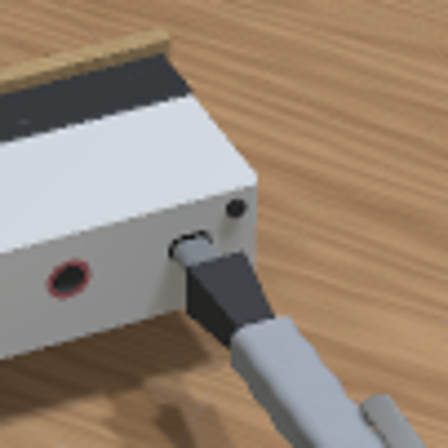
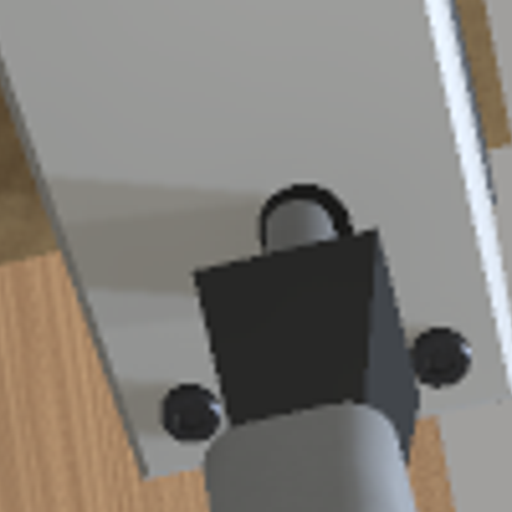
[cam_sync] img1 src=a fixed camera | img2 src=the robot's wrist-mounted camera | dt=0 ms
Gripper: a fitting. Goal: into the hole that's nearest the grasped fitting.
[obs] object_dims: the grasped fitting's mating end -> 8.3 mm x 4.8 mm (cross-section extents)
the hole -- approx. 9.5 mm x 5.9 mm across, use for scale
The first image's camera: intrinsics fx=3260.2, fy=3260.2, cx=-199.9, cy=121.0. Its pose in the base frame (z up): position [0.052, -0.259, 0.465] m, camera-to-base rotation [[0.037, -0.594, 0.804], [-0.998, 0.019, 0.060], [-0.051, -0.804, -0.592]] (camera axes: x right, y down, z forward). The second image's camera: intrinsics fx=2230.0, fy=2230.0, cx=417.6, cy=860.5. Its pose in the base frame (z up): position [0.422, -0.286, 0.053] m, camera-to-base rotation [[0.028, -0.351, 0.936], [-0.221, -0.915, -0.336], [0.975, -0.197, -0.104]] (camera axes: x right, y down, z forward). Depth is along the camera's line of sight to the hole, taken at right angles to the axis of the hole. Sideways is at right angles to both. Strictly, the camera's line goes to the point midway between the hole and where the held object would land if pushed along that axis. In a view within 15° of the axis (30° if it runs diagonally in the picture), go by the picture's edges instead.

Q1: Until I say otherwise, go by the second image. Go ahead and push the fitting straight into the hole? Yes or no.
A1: Yes. It's lined up and straight, so guide it straight in.
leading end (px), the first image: (189, 248)
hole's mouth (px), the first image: (189, 246)
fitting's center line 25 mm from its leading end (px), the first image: (242, 319)
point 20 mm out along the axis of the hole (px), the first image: (231, 302)
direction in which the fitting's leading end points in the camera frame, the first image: [-0.34, -0.54, 0.77]
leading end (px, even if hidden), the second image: (305, 252)
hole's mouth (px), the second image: (310, 250)
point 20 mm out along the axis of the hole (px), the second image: (317, 395)
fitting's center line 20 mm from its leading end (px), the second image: (311, 397)
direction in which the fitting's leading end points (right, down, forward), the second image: [-0.06, -0.67, 0.74]
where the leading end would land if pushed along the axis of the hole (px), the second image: (305, 251)
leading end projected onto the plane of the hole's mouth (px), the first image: (189, 247)
